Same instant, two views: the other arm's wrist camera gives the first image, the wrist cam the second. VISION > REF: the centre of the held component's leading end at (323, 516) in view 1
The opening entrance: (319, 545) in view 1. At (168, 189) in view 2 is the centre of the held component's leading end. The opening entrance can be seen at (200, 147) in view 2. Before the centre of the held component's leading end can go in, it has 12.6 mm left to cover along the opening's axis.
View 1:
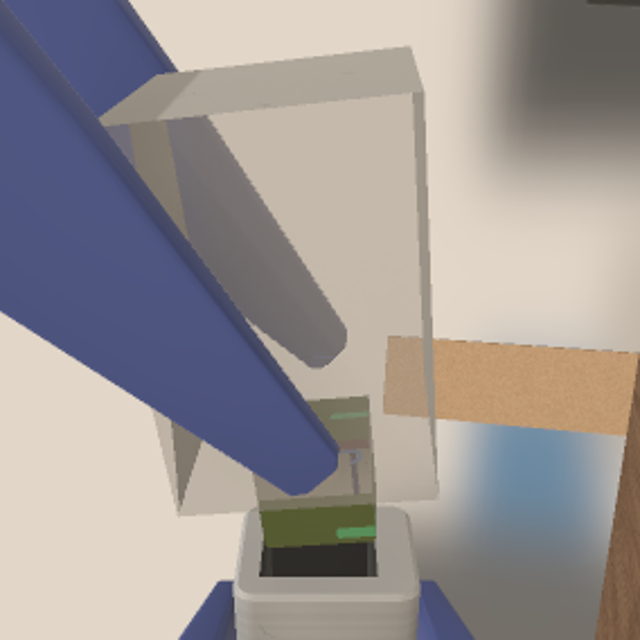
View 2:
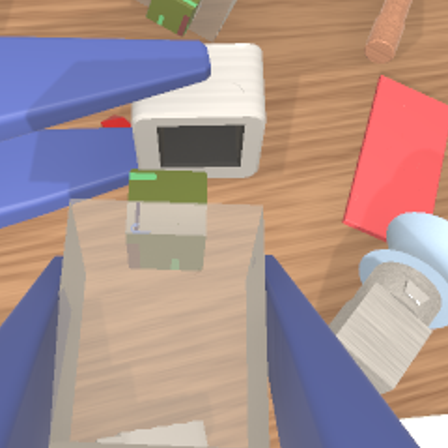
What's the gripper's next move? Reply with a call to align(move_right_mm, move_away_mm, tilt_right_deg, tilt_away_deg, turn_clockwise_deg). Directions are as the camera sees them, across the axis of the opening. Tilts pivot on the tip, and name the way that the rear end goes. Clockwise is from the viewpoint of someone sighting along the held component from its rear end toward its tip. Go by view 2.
align(9.2, -1.1, 2, 6, -2)

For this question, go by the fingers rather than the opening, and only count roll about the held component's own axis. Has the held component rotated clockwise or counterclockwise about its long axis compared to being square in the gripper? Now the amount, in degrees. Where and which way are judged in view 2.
0°
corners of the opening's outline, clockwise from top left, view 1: (270, 518), (368, 518), (372, 574), (264, 574)
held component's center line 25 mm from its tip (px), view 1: (308, 398)
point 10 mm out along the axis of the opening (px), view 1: (318, 504)
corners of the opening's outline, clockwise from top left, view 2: (160, 128), (241, 126), (237, 165), (163, 166)
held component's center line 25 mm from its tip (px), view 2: (164, 270)
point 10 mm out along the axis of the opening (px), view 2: (201, 179)
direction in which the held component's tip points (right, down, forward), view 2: [0.04, -0.89, 0.46]
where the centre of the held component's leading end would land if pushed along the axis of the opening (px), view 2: (168, 149)
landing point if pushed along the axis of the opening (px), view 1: (323, 569)

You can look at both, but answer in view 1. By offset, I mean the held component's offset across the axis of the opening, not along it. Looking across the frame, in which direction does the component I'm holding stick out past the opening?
To the right.

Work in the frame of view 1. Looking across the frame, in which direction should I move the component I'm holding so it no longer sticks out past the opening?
To the left.
